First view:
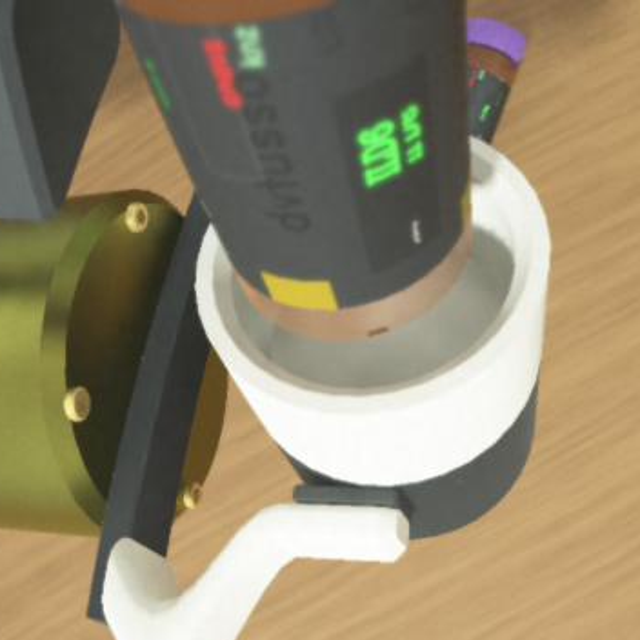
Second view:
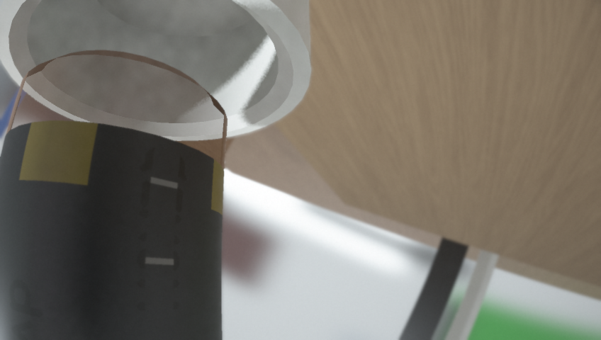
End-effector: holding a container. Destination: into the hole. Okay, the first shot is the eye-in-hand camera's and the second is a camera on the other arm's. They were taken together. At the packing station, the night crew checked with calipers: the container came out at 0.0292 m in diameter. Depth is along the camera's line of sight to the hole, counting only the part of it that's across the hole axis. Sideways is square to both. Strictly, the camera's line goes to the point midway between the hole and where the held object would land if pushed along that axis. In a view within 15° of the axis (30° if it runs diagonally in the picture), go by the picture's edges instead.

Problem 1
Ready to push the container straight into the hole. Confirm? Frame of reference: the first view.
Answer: Yes. It's lined up and straight, so guide it straight in.
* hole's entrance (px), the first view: [368, 248]
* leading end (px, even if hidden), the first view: [354, 244]
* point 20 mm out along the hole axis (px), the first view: [344, 143]
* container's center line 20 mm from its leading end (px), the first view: [327, 133]
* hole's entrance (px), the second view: [145, 82]
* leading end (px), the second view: [124, 104]
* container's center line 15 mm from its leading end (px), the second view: [107, 216]
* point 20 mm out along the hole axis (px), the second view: [124, 227]
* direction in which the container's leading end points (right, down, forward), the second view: [-0.01, -0.96, 0.27]
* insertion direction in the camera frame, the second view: [-0.01, -0.96, 0.27]
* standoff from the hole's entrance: 3.9 mm
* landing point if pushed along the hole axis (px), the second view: [129, 80]
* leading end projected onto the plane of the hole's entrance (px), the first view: [359, 262]
